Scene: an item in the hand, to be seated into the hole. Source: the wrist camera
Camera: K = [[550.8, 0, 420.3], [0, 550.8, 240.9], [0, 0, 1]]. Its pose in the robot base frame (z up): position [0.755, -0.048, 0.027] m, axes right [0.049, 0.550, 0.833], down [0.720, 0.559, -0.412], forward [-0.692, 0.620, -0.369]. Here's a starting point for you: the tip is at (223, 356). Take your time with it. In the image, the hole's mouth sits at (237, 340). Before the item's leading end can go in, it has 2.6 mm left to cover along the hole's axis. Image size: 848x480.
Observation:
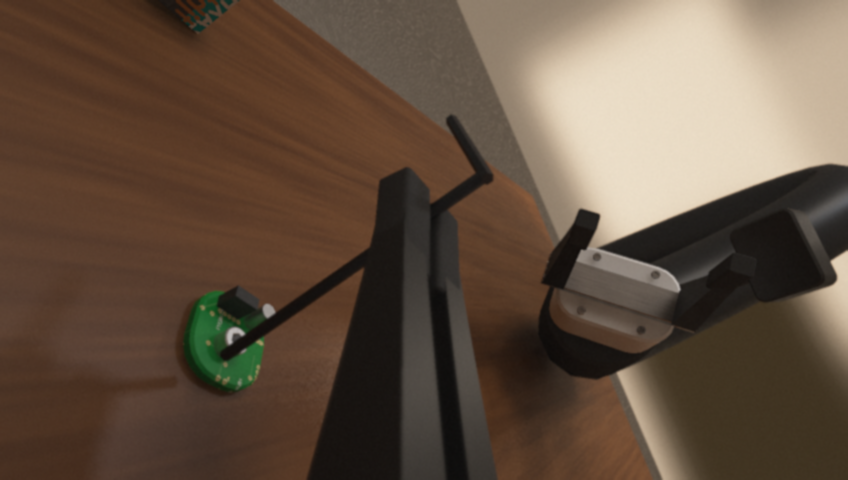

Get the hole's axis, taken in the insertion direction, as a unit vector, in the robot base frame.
[0.00, 0.00, -1.00]
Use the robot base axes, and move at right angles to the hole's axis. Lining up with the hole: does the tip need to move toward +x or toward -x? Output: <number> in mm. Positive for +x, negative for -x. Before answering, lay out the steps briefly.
Move toward the bottom of the picture ≈ -2.3 mm, along [0.69, 0.73, 0.00]
Move further from the camera ≈ 9.9 mm, along [-0.73, 0.69, 0.00]
x: -2.3 × 0.69 + 9.9 × -0.73 = -8.8 mm
So: -8.8
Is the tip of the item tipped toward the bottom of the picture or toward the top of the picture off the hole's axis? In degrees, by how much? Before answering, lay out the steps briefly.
Tip at (223, 356)
50 mm back along its center line: (375, 250)
If it were straight, that would be at (378, 282)
The difference has a component of 30.3 px toward the top of the picture
At about 4.26 px/mm, that's 30.3 / 4.26 = 7.1 mm
Its tail end leans asin(7.1 / 50) = 8° that way, so its tip points toward the bottom of the picture
So: down, 8 degrees
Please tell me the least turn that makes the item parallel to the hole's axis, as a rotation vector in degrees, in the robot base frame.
[1, 13, 0]
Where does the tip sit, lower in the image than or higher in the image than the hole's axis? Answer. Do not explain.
lower
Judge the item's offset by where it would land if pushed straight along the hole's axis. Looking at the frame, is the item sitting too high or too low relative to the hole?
Too low
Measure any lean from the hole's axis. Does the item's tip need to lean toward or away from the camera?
It needs to lean away from the camera.
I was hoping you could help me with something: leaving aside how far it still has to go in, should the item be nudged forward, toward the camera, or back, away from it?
back
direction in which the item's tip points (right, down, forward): [-0.81, 0.55, 0.20]
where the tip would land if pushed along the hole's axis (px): (216, 359)
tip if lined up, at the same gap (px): (244, 336)
